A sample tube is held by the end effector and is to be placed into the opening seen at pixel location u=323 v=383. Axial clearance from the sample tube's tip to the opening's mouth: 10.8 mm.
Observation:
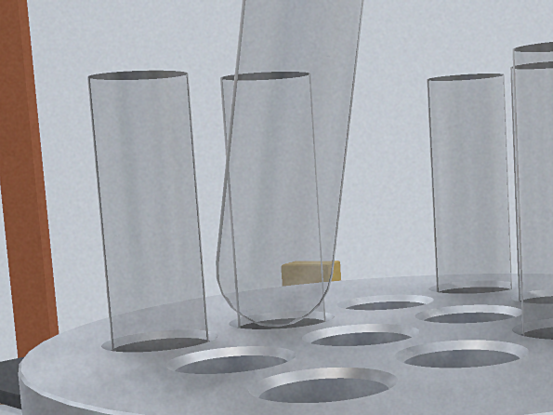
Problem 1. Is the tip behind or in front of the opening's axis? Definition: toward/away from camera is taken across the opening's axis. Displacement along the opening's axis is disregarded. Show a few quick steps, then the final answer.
Tip at [268, 324], opening at [323, 383]
Gap along the axis ≈ 10.8 mm
Pushed straight in, it lands at [271, 371]
Its miss has a component of 16.3 px away from the viewer
Scale that way ≈ 1.0 px/mm
Offset = 16.3 / 1.0 = 16.3 mm
Final answer: Behind

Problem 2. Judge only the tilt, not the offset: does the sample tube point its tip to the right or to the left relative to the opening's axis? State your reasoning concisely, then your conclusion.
Tip at [268, 324]
50 mm back along its center line: [292, 101]
If it were straight, that would be at [253, 100]
The difference has a component of 39.2 px to the right
At about 4.55 px/mm, that's 39.2 / 4.55 = 8.6 mm
Its rear end leans asin(8.6 / 50) = 10° that way, so its tip points to the left
Final answer: Left

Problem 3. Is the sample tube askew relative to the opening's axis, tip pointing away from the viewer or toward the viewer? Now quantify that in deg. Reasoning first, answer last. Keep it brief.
If it were straight, the sample tube would be seen about 81° from end-on
It's seen about 81° from end-on
Its rear end leans 81 - 81 = 0°
Final answer: 0 deg
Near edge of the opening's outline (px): [326, 399]
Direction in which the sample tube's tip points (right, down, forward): [-0.12, 0.99, 0.11]
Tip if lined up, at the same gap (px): [320, 333]
